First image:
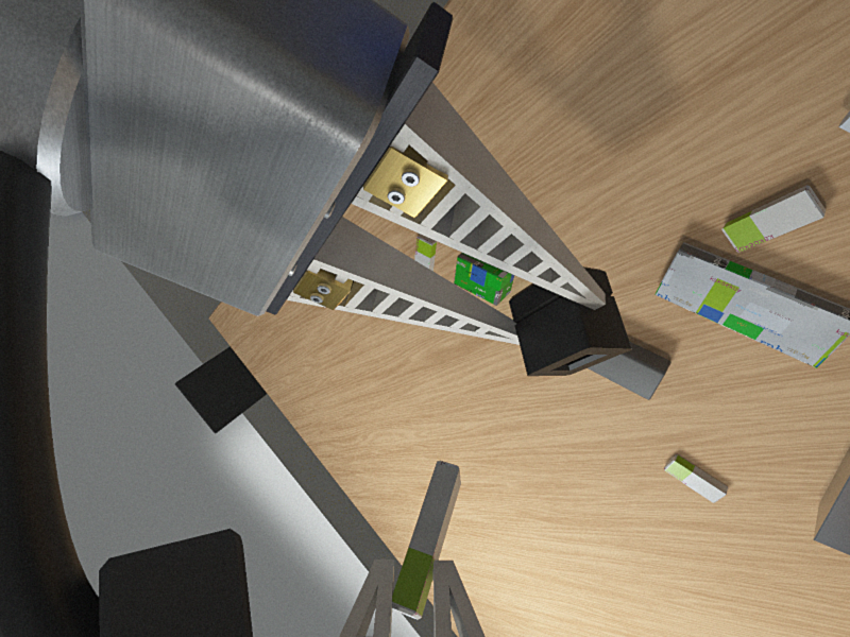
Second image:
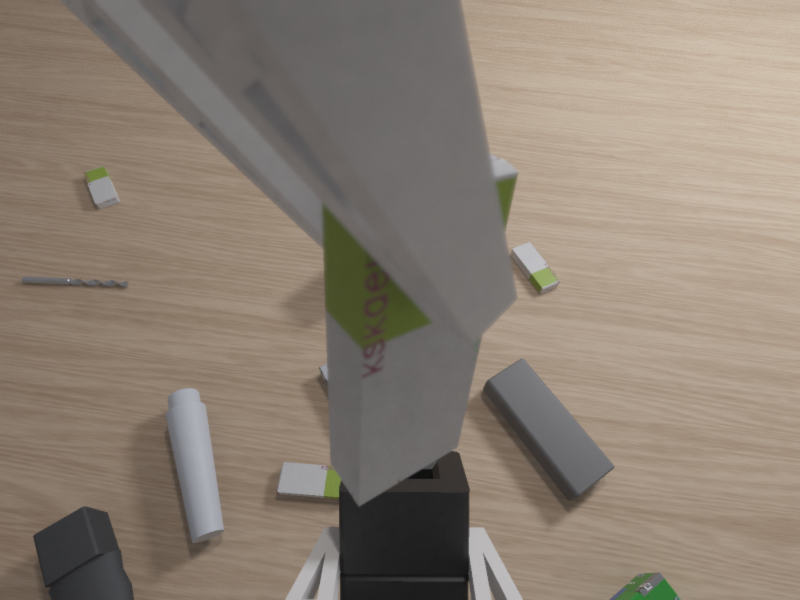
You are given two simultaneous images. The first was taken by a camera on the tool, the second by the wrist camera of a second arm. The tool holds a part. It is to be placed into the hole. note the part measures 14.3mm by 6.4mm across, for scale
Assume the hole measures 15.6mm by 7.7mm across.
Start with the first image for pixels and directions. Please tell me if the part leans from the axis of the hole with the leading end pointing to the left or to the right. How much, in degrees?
25° right
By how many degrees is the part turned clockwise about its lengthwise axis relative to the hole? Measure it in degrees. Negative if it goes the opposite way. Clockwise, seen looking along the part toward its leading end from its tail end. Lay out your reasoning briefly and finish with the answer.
Across its leading end, its midline runs from [441, 467] to [458, 472]
Matched to the hole, that would run from [443, 466] to [457, 474]
So it's rolled about 37° anticlockwise
Final answer: -37
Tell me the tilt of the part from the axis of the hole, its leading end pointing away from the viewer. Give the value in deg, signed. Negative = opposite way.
19
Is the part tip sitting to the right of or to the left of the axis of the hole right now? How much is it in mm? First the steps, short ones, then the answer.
Leading end at [450, 470], hole at [577, 363]
Gap along the axis ≈ 32.1 mm
Pushed straight in, it lands at [430, 361]
Its miss has a component of 141.2 px to the left
Scale that way ≈ 2.97 px/mm
Offset = 141.2 / 2.97 = 47.5 mm
Final answer: 47.5 mm left
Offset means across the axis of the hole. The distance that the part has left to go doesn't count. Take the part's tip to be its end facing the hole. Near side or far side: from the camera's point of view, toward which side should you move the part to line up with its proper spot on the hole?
Far side
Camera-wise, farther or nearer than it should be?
Nearer
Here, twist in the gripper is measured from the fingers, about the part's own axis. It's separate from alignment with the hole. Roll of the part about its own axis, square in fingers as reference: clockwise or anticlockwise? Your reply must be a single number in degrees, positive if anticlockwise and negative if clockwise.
7
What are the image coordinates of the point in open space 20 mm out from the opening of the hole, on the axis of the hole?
[593, 415]
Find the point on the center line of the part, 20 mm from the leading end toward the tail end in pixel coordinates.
[427, 543]
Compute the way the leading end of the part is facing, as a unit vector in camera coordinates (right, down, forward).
[0.33, -0.79, 0.52]
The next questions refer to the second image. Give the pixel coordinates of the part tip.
[395, 458]
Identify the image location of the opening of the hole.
[404, 469]
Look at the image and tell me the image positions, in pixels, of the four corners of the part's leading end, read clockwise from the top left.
[339, 468], [424, 422], [448, 449], [361, 501]
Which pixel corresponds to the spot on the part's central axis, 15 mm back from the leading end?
[404, 368]
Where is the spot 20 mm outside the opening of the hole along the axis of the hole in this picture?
[404, 397]
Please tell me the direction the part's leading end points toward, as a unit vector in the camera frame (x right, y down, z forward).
[-0.07, 0.82, 0.57]
